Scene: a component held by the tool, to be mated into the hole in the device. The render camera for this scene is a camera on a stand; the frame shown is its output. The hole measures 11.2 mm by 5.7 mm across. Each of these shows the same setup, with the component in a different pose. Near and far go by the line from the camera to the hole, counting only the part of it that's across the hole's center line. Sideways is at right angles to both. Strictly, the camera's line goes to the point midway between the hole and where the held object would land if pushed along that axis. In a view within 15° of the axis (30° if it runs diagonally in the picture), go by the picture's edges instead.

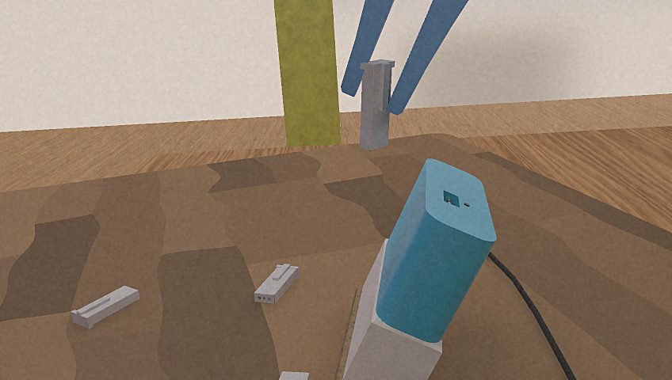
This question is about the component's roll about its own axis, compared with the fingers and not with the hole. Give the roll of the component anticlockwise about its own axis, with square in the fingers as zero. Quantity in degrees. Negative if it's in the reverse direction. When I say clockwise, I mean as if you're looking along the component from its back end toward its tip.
-31.5
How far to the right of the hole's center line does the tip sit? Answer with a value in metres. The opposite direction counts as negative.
-0.031
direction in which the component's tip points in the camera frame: [-0.02, 0.94, 0.35]
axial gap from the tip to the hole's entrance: 0.004 m

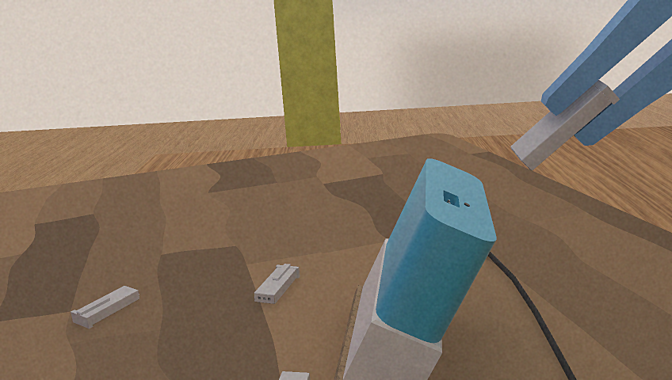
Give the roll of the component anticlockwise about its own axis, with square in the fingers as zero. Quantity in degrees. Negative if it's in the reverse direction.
13.0
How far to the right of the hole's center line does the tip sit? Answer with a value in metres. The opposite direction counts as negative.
0.013
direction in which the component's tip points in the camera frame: [-0.68, 0.66, 0.30]
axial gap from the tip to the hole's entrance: 0.026 m

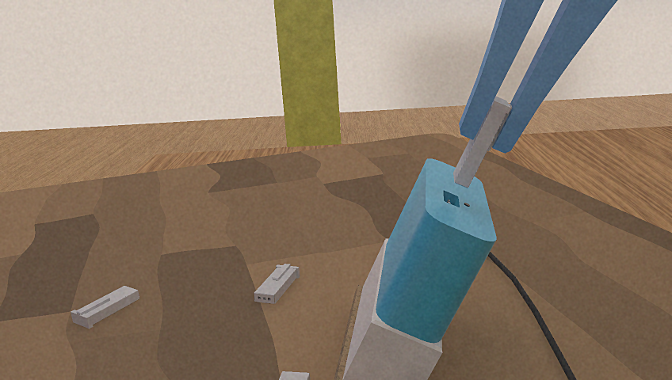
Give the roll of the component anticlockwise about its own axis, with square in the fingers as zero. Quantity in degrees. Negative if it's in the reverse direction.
0.0
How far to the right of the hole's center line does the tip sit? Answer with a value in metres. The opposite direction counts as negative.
0.000
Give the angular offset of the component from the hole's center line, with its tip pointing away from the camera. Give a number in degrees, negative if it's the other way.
0.0
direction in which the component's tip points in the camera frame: [-0.36, 0.86, 0.36]
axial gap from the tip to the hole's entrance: 0.007 m

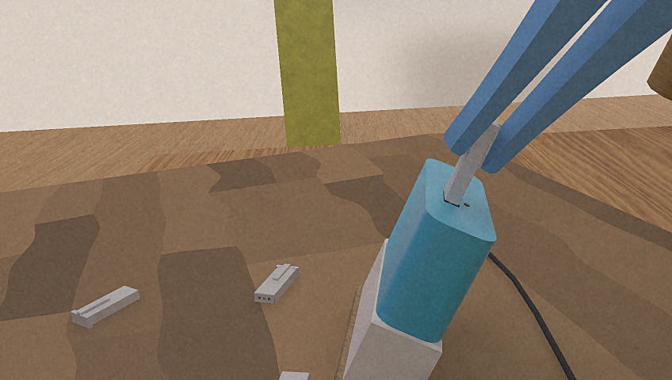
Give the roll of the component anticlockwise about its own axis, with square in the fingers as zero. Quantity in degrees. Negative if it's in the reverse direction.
-25.6
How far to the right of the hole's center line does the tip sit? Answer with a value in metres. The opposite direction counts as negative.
0.000
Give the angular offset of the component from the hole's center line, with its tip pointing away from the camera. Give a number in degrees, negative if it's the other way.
0.0
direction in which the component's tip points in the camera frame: [-0.36, 0.86, 0.36]
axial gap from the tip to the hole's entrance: 0.000 m

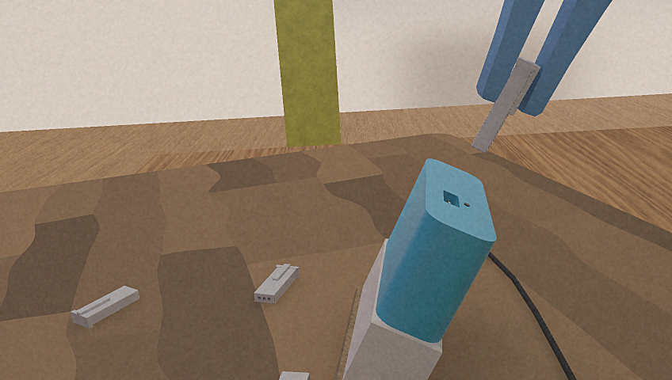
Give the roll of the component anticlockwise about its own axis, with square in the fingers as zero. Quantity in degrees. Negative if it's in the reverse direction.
-23.6
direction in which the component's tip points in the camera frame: [-0.40, 0.84, 0.36]
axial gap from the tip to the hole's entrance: 0.022 m

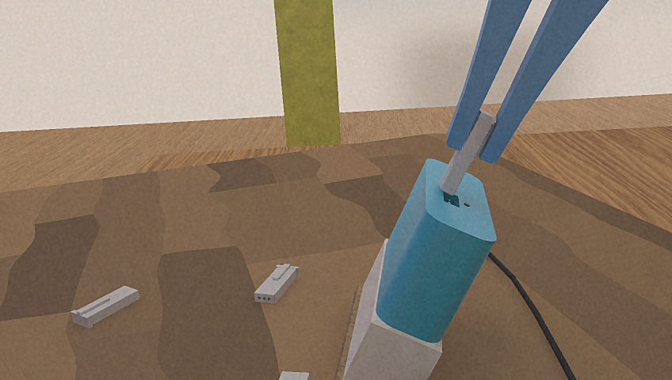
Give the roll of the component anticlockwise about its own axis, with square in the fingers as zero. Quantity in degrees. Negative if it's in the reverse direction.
0.2
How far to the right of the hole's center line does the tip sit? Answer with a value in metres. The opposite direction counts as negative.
-0.003
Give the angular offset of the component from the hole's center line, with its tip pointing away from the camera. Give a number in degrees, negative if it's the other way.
-4.9
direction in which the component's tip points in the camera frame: [-0.41, 0.86, 0.28]
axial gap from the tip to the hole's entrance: 0.001 m

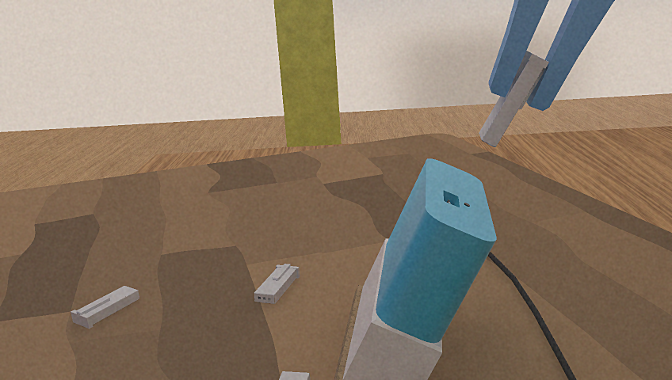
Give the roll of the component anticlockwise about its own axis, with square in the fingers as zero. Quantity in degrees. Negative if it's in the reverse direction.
0.1
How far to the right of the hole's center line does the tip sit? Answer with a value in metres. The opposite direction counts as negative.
0.002
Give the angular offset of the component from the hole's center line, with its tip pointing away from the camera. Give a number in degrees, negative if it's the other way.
-1.7
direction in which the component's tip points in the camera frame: [-0.43, 0.84, 0.34]
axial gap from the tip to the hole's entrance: 0.024 m
